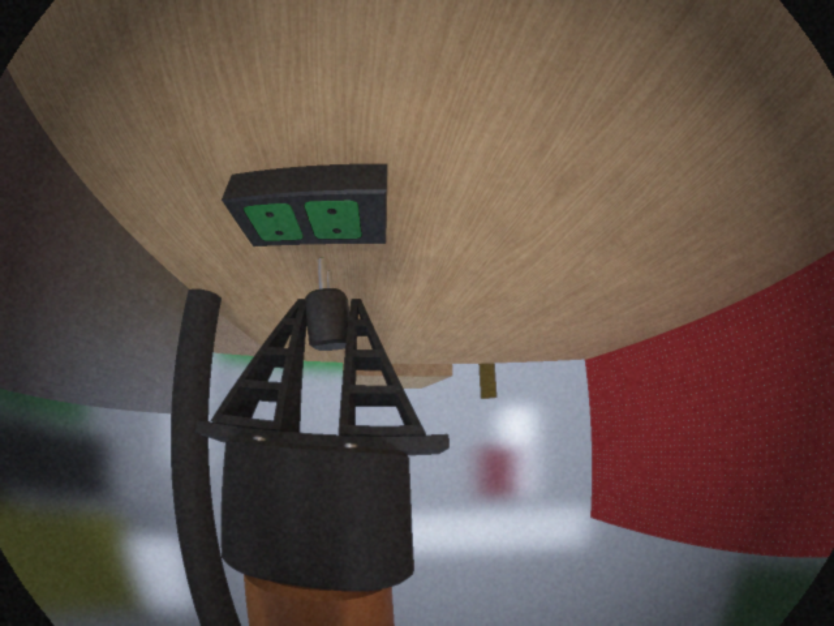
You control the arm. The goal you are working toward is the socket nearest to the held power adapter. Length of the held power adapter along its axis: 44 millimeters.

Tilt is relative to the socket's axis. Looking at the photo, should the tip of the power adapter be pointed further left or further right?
It should be pointed further right.
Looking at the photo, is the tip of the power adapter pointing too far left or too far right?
It's pointing too far left.
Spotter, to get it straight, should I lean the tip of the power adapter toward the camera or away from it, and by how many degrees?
Away from the camera, 4°
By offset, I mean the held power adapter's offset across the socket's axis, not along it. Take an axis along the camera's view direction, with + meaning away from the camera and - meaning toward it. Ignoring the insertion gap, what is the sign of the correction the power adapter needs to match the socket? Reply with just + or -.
-
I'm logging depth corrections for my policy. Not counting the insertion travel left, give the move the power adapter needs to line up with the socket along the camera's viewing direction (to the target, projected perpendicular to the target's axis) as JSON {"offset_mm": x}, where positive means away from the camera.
{"offset_mm": -3.2}
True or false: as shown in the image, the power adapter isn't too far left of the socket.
False
